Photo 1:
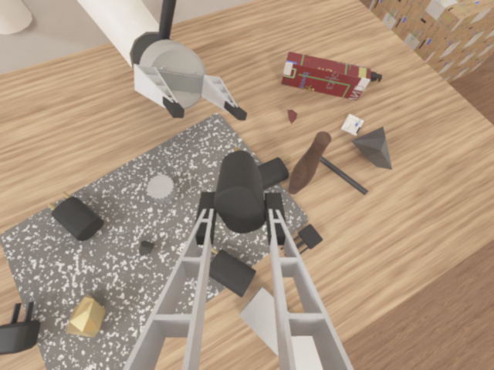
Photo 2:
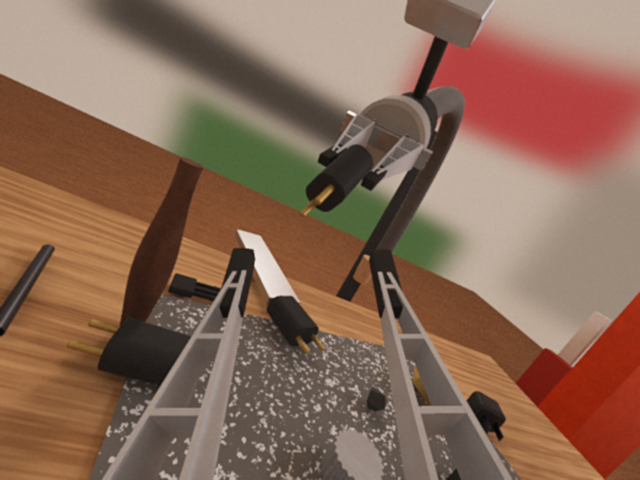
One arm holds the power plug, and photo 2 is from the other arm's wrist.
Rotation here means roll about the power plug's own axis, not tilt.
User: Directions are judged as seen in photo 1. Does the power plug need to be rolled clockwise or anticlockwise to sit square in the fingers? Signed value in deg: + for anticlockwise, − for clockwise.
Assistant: -25
